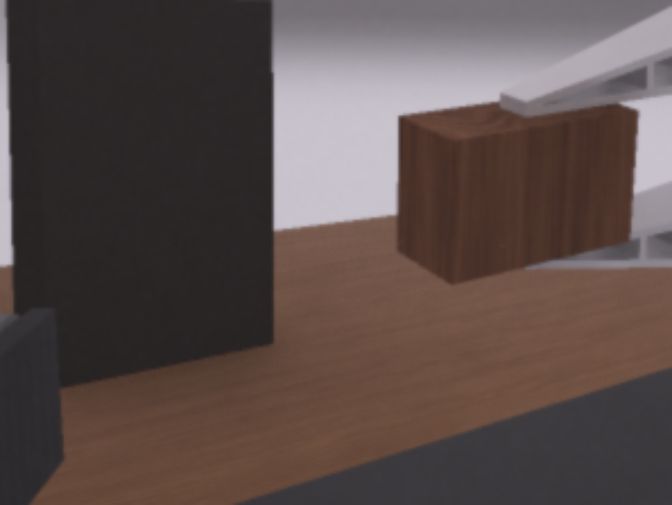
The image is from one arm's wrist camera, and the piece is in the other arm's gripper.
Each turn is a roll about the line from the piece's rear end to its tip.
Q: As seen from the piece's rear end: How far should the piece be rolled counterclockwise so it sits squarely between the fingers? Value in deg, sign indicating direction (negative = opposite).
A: 0

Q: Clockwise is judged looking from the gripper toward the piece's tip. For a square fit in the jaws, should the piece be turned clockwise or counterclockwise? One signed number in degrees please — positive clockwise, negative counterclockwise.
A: 0
